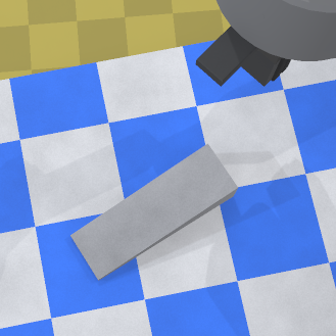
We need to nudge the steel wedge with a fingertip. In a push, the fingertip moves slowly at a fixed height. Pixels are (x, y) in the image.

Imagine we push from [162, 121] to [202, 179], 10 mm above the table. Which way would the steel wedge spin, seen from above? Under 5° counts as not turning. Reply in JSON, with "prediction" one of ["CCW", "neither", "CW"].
{"prediction": "CW"}
